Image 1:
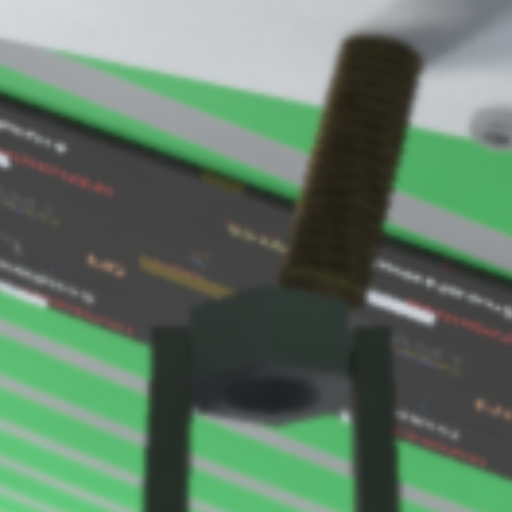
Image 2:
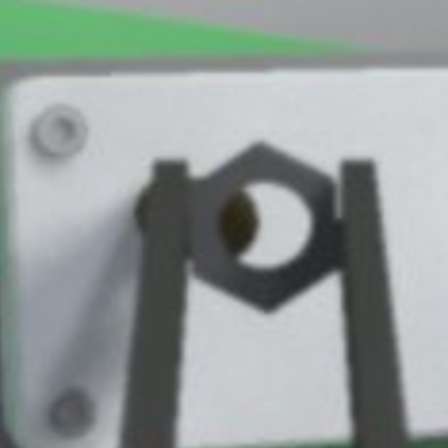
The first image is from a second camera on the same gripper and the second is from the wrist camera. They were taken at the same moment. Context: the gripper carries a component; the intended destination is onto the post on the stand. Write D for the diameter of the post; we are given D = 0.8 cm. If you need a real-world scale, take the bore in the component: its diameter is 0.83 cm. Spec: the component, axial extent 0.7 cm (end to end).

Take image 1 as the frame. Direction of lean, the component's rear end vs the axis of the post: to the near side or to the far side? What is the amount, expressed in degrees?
6° to the near side
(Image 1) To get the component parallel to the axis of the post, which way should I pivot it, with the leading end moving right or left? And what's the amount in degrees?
14° right
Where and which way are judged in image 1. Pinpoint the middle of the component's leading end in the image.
[271, 319]
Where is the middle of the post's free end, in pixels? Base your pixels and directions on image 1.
[320, 294]
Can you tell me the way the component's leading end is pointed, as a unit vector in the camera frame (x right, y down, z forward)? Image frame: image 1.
[0.00, -0.87, 0.49]
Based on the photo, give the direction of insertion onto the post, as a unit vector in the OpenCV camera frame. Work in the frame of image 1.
[0.24, -0.89, 0.40]
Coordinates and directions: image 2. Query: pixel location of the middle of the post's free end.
[219, 222]
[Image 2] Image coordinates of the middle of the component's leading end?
[264, 221]
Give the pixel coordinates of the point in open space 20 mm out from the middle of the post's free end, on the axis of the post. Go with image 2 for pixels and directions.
[274, 234]
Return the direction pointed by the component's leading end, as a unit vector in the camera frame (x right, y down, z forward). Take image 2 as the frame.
[0.00, -0.13, 0.99]
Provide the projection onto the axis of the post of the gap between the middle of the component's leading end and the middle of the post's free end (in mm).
3
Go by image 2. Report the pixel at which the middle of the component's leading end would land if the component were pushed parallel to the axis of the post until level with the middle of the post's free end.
[256, 219]
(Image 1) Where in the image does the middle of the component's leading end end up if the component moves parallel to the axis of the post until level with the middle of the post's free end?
[280, 286]
